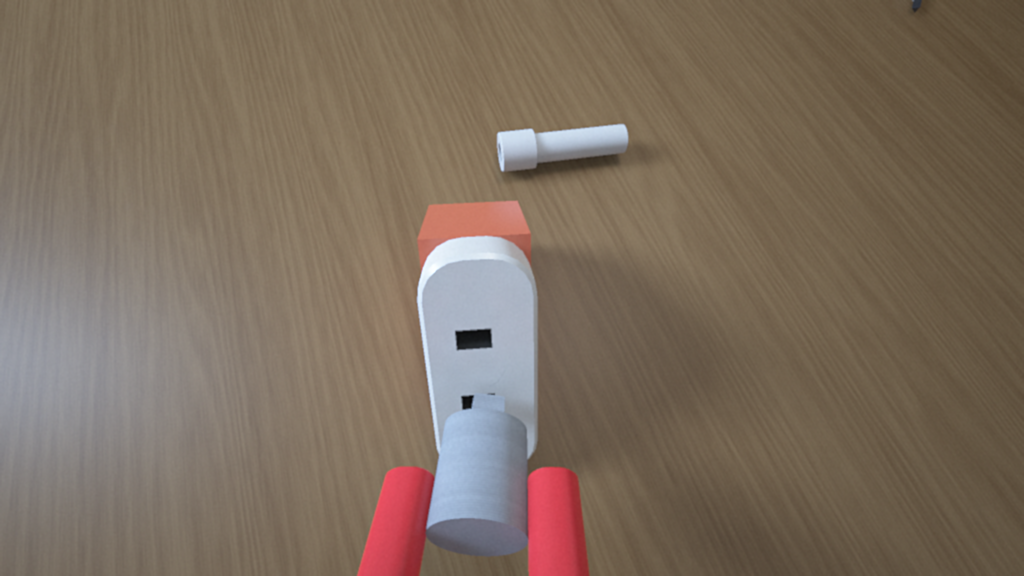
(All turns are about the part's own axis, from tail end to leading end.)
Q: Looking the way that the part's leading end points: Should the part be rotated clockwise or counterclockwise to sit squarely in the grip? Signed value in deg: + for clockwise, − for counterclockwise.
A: -11
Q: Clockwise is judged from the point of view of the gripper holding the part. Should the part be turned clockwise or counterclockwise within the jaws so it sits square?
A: counterclockwise
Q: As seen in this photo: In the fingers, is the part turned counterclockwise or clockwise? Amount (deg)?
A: clockwise, 11 degrees
